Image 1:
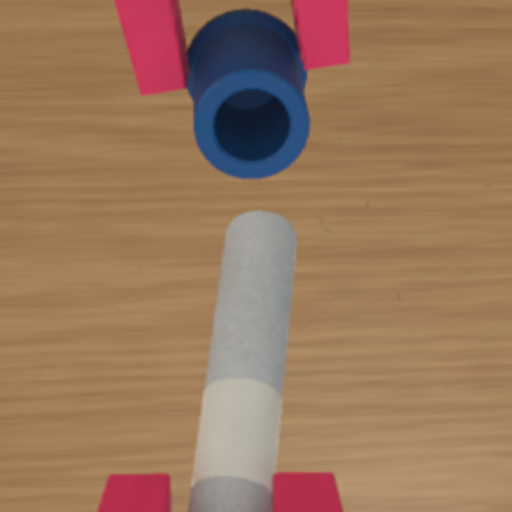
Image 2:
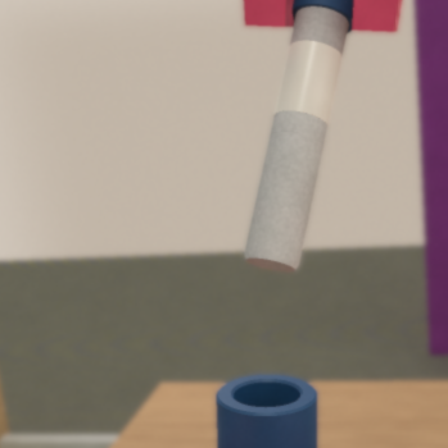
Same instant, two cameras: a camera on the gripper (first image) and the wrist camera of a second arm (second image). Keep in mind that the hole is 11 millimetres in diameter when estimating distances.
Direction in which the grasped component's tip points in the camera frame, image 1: [0.08, -0.80, 0.60]
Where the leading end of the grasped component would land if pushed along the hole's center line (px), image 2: (271, 375)
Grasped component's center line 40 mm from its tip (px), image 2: (317, 44)
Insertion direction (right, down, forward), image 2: [0.00, 0.96, 0.28]
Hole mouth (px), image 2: (266, 392)
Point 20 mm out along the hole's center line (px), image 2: (265, 275)
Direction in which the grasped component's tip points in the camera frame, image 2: [-0.20, 0.96, -0.18]
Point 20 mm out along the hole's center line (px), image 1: (257, 179)
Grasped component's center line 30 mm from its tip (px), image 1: (239, 431)
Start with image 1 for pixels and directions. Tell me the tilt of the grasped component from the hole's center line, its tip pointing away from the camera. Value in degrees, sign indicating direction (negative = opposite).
-27
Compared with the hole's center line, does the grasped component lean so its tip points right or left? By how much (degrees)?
Right, 10 degrees
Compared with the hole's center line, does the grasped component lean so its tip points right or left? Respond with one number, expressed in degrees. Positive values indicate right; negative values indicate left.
10
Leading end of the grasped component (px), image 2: (270, 265)
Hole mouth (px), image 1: (252, 126)
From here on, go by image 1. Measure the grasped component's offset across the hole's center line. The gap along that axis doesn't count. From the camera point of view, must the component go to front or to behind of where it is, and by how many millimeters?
To front, 7.5 mm
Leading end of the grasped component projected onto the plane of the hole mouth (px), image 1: (256, 174)
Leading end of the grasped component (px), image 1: (262, 230)
